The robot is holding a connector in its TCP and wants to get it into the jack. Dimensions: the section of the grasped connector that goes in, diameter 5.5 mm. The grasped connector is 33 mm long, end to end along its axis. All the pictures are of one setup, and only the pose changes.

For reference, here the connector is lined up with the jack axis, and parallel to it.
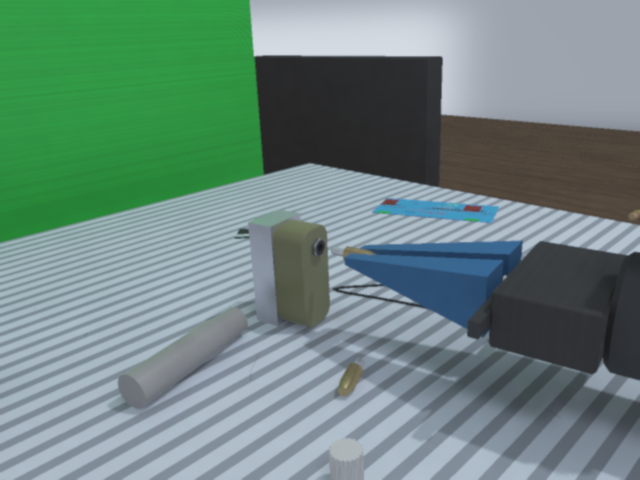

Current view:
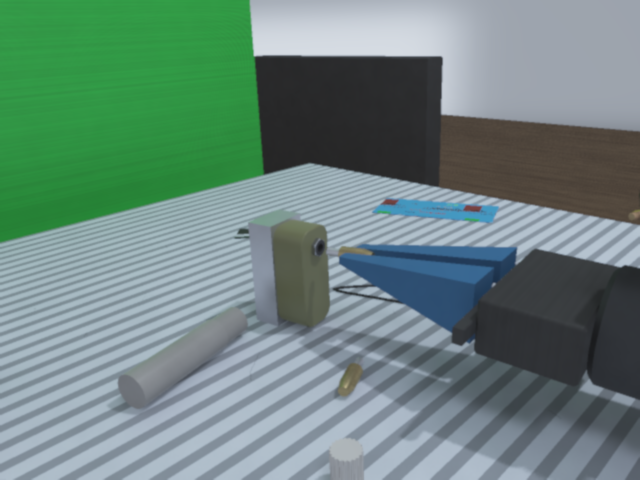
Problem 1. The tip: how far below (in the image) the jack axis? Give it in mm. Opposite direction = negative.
1.3
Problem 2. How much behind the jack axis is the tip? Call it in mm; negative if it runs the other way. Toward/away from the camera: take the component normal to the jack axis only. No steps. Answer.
-0.5
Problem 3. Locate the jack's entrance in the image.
(320, 247)
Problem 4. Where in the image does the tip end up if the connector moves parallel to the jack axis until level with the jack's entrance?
(319, 249)

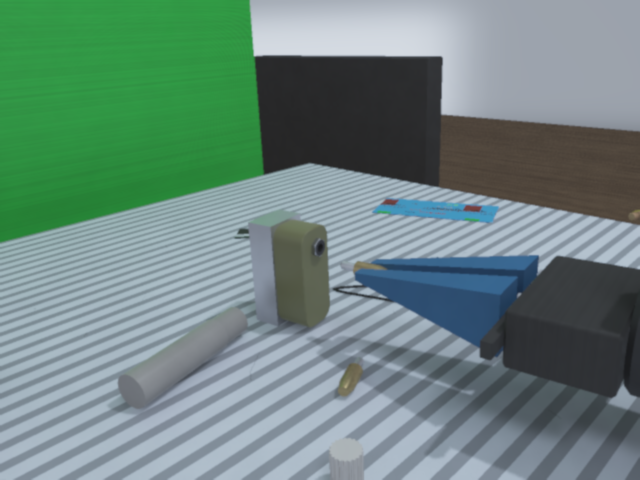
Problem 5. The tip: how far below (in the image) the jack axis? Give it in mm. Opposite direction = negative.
7.8
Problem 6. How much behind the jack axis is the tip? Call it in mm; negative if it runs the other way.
-3.0
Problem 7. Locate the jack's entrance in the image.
(320, 247)
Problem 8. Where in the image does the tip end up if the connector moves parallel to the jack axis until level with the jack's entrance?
(315, 258)

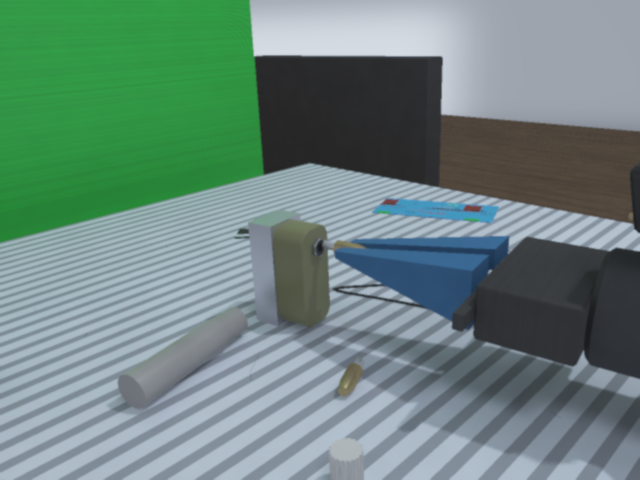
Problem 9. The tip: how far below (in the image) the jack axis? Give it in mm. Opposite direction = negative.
-2.8
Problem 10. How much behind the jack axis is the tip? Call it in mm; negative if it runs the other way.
1.6
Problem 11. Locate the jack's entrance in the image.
(320, 247)
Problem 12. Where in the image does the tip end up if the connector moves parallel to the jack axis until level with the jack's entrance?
(322, 243)
